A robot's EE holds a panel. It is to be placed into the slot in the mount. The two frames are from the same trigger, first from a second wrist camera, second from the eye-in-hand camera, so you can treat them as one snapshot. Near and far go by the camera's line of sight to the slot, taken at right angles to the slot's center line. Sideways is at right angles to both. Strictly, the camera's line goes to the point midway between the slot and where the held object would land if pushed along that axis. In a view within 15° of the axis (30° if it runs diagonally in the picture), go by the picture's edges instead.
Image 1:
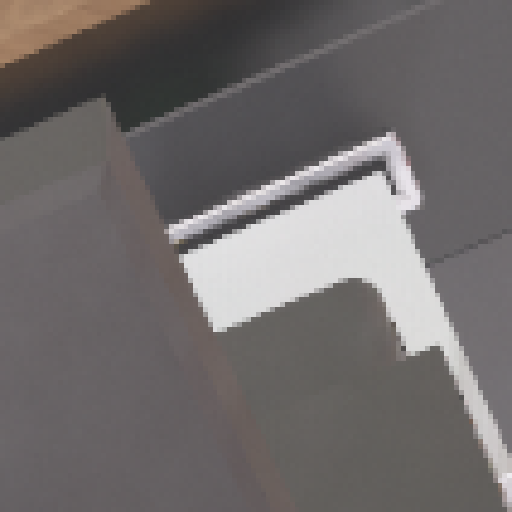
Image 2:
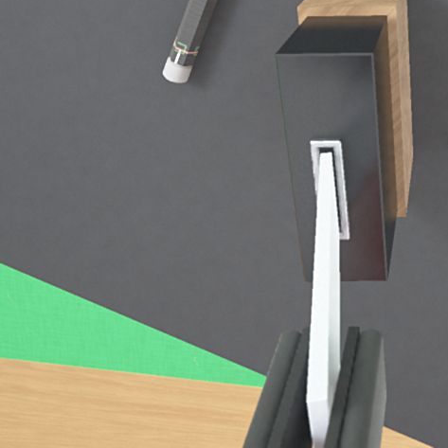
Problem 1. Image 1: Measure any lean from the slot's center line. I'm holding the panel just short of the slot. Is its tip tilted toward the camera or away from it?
Away from the camera.

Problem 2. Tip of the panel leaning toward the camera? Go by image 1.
No

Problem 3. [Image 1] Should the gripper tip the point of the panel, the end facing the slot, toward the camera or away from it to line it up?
Toward the camera
